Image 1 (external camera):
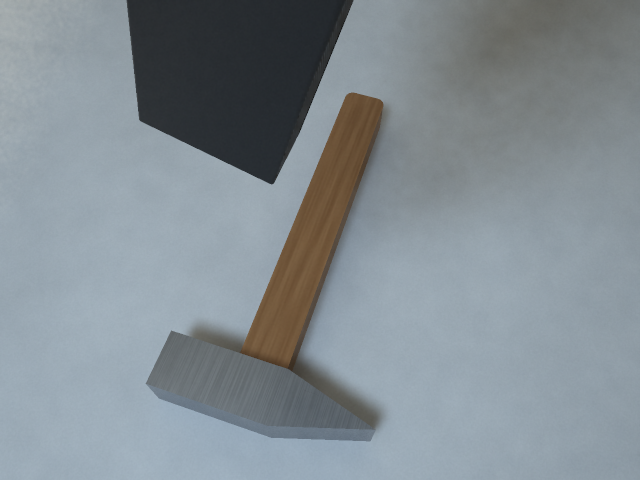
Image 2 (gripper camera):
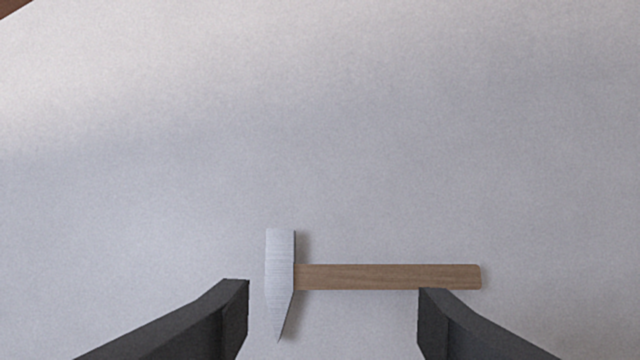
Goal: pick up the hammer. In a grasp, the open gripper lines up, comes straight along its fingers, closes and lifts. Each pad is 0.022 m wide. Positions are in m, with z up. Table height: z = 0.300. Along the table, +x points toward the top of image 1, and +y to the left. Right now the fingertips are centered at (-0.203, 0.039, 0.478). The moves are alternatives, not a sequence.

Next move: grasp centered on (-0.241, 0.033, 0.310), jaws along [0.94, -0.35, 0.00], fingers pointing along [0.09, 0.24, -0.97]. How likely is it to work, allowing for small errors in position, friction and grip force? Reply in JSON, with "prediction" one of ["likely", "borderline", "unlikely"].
{"prediction": "likely"}

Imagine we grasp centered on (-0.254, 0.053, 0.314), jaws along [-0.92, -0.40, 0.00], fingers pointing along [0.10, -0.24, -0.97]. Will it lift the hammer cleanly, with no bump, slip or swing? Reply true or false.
false

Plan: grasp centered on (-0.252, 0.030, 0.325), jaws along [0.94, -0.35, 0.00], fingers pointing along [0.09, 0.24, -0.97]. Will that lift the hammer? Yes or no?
No
